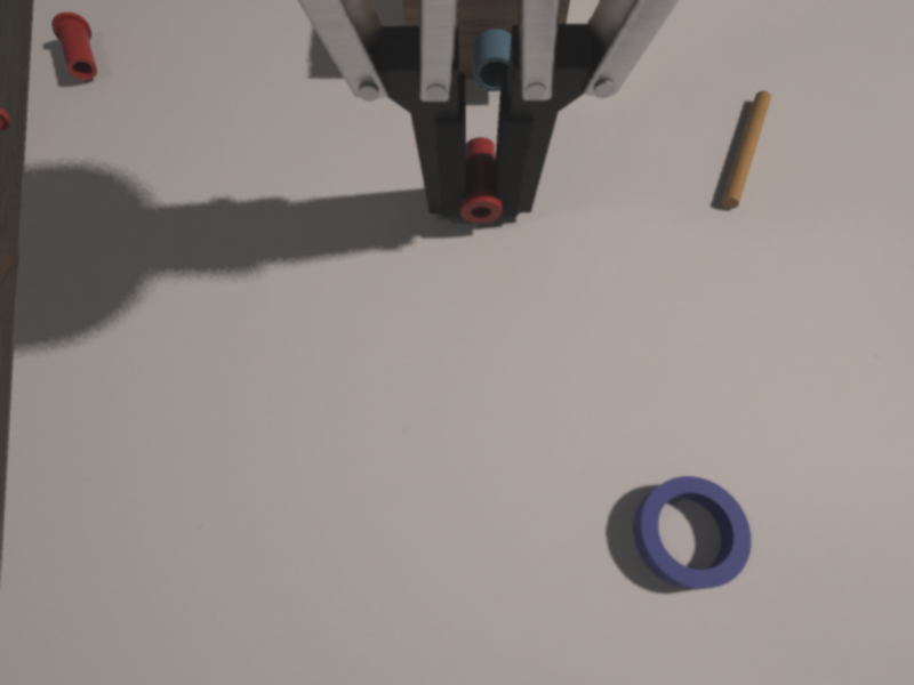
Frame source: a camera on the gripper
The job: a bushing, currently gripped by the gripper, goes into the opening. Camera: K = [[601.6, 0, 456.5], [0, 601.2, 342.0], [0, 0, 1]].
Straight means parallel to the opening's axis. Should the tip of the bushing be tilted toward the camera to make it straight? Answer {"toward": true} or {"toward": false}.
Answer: {"toward": false}
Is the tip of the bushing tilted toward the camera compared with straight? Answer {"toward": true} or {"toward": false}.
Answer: {"toward": true}
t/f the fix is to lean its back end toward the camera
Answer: true
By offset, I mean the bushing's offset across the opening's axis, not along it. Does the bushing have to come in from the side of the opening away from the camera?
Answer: No
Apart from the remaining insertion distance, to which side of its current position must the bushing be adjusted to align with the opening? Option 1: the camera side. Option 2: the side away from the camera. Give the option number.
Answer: 2
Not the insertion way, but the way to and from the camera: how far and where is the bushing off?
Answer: 1 mm too close to the camera
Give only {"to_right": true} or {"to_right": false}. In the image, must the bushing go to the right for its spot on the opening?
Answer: {"to_right": true}
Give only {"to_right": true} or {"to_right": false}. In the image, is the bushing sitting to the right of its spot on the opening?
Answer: {"to_right": false}
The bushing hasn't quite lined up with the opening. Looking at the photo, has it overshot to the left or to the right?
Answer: It has overshot to the left.
